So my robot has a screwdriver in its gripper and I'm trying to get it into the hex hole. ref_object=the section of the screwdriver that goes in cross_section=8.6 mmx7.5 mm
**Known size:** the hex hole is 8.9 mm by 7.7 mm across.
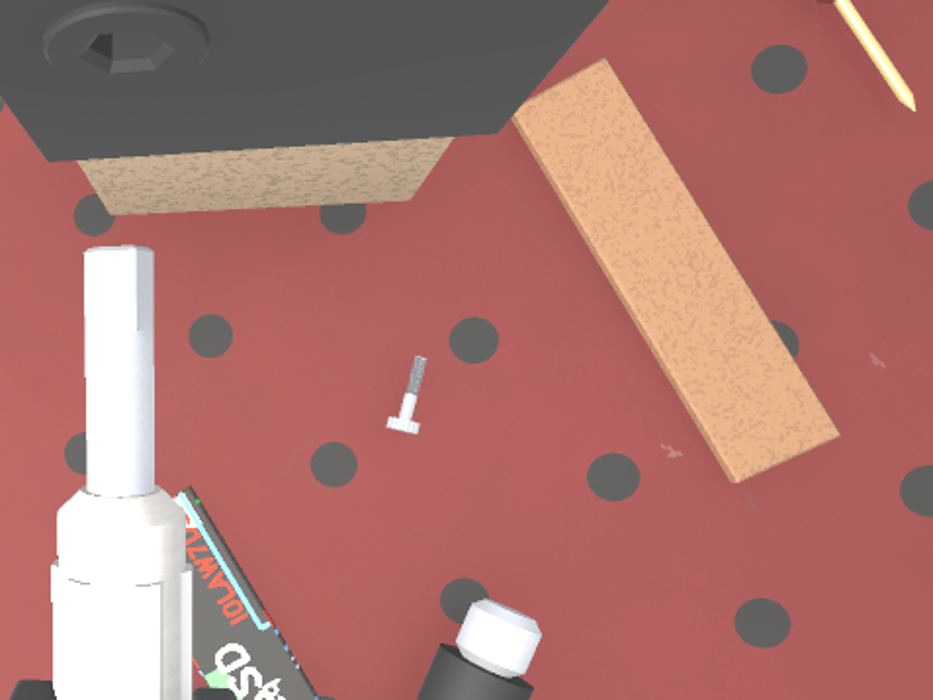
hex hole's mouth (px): (126, 53)
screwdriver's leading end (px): (118, 248)
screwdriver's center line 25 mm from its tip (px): (120, 448)
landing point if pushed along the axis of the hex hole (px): (118, 79)
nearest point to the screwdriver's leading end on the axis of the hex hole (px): (126, 234)
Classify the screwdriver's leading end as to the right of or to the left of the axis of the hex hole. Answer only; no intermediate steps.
left
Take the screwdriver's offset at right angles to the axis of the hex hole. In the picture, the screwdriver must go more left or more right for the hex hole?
More right
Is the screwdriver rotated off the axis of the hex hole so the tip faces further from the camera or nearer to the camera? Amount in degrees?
8° nearer
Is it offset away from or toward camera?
Away
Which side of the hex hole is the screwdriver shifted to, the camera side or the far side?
The far side, 7 mm.
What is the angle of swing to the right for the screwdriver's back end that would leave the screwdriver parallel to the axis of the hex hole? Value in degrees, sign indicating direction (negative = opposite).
-1
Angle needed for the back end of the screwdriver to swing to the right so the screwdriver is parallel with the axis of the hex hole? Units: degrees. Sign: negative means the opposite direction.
-1
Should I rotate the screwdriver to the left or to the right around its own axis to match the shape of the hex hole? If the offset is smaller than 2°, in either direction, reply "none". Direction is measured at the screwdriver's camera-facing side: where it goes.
left
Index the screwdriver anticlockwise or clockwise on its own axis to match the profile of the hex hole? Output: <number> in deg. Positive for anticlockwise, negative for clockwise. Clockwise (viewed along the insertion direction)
8
